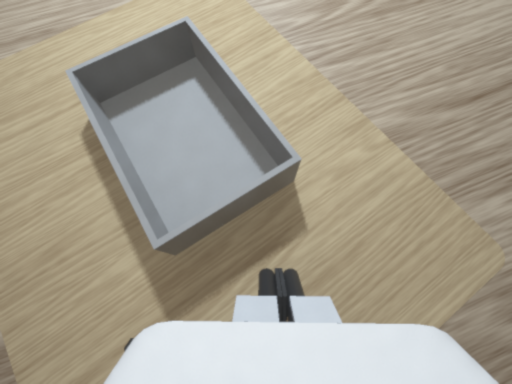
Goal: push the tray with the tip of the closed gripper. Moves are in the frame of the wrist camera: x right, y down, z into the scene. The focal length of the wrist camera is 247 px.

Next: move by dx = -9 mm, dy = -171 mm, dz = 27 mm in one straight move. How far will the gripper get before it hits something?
About 49 mm

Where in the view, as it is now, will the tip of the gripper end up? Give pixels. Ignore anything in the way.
(262, 42)

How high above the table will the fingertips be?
41 mm
